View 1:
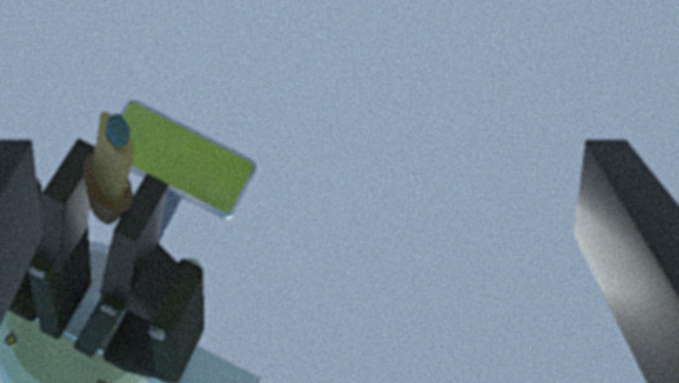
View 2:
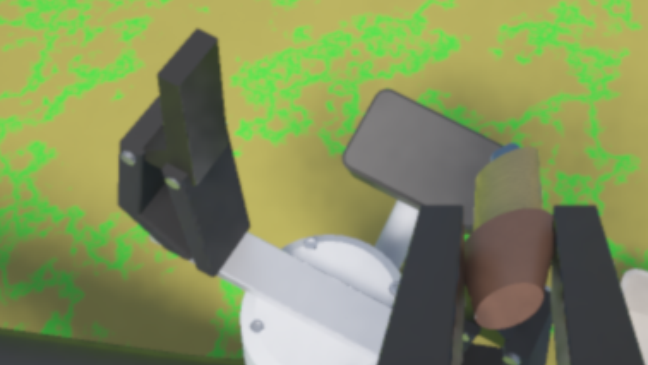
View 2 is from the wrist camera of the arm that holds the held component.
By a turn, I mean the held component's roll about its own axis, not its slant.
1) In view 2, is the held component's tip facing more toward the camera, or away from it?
away

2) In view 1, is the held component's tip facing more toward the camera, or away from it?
toward

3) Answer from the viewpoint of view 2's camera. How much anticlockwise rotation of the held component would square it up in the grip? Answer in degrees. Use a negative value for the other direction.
-31
